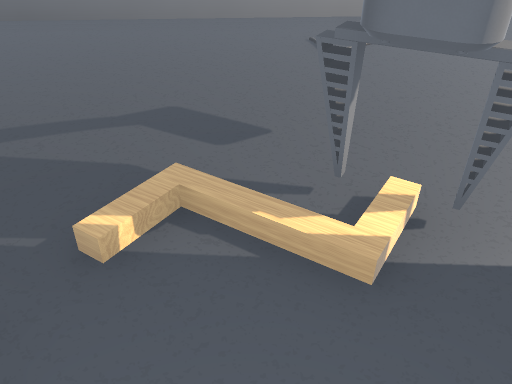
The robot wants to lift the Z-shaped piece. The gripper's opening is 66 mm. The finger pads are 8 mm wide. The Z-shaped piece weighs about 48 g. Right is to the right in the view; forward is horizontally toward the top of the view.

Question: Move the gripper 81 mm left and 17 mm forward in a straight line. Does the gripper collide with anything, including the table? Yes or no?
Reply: Yes
